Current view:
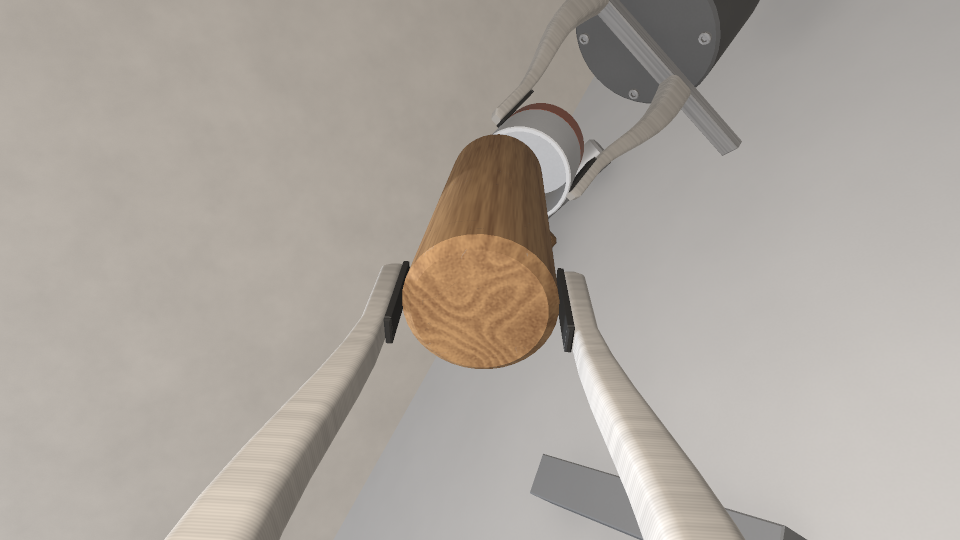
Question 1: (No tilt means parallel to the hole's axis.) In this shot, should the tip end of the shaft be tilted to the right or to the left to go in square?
It should be tilted to the right.

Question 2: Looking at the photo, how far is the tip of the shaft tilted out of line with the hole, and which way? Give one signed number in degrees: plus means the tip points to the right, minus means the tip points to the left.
-13°

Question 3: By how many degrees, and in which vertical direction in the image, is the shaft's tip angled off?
3° down

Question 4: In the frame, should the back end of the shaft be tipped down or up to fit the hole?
down

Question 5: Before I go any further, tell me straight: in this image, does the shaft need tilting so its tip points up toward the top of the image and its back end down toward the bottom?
Yes

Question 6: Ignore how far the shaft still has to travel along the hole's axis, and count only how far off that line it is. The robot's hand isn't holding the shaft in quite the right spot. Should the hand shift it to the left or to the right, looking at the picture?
It should shift it to the right.

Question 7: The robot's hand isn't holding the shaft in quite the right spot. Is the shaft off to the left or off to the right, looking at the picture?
It's off to the left.
